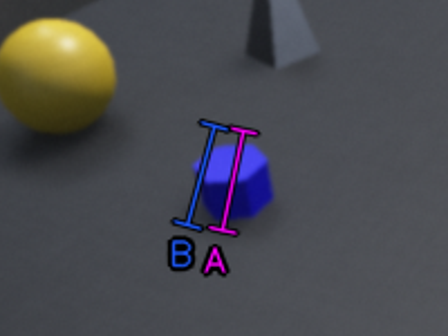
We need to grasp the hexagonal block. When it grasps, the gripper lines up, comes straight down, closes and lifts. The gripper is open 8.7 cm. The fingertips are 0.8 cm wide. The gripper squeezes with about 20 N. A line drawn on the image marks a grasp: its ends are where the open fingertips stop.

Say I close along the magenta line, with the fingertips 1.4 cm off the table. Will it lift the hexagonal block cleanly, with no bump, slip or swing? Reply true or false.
true
